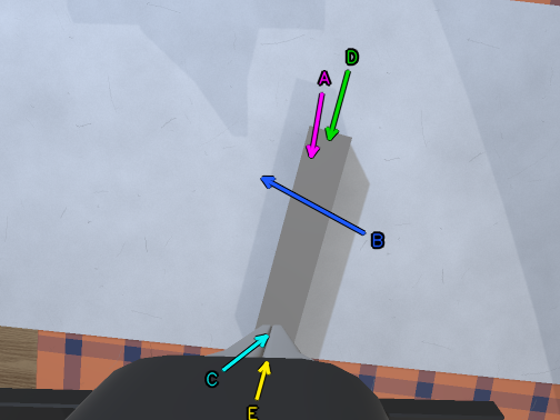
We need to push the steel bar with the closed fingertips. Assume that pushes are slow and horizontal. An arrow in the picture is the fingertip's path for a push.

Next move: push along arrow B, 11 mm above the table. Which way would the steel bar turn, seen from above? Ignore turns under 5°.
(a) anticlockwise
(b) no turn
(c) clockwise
a

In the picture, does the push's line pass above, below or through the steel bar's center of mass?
Above it

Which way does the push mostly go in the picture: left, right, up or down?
left

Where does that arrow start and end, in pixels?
From [363, 233] to [263, 178]
